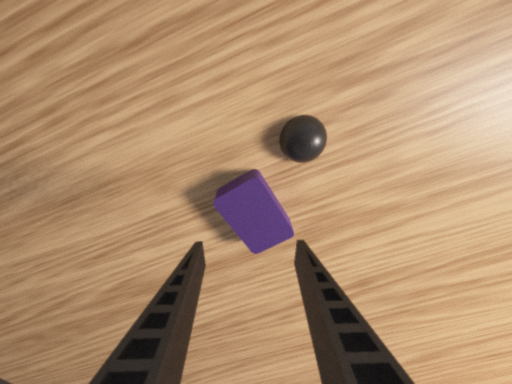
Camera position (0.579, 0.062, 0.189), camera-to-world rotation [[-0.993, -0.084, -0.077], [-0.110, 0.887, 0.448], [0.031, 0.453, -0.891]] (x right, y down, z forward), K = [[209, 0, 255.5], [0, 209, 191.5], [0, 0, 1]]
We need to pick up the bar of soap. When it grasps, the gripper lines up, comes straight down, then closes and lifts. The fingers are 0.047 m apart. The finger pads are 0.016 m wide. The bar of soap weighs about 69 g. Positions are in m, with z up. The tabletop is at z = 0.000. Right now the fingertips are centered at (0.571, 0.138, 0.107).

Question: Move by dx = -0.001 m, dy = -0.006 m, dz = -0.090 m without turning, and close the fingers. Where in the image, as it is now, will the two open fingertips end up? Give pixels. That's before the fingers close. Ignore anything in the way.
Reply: (224, 176) and (277, 175)

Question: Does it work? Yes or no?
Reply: No

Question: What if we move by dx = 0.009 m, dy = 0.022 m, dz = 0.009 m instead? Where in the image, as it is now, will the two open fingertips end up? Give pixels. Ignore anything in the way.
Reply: (183, 297) and (273, 294)

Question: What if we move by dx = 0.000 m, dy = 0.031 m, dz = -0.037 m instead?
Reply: (213, 248) and (277, 247)

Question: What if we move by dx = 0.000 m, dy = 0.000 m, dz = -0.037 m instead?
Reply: (214, 213) and (284, 213)

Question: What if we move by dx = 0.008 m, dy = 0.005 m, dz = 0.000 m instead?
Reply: (188, 260) and (277, 258)

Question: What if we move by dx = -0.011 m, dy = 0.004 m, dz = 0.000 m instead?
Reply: (226, 260) and (314, 258)

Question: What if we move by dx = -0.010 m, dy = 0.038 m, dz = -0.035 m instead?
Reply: (227, 259) and (290, 258)

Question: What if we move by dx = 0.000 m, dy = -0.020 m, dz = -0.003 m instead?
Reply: (205, 217) and (301, 216)
